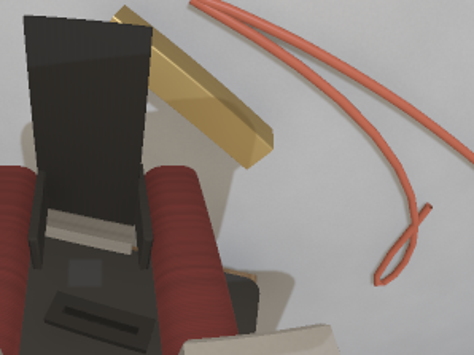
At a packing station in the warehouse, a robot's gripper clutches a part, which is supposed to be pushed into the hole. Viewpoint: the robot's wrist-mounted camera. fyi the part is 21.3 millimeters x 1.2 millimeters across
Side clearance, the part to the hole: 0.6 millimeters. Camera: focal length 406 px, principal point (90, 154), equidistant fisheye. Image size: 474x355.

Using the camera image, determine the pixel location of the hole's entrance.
(99, 320)
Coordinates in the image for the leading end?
(87, 243)
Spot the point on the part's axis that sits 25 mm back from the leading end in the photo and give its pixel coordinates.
(86, 163)
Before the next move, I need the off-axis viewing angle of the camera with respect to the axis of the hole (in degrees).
28.1
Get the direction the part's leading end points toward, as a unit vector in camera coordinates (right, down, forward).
[0.00, 0.78, 0.62]
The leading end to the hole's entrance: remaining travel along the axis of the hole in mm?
30 mm
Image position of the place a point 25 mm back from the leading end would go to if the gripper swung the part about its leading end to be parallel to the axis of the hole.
(86, 163)
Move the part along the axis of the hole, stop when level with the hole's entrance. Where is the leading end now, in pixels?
(88, 305)
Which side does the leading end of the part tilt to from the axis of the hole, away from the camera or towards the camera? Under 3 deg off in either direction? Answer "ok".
ok
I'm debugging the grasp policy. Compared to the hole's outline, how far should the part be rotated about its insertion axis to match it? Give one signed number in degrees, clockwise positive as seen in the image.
3.9°
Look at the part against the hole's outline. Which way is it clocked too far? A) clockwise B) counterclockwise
B
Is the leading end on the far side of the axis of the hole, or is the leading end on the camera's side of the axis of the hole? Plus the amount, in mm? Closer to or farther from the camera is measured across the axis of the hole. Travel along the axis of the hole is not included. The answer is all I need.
5 mm to the far side
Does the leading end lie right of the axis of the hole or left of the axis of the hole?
Left
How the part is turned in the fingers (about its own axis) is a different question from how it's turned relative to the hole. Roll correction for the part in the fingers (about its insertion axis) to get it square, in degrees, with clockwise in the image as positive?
-15.8°
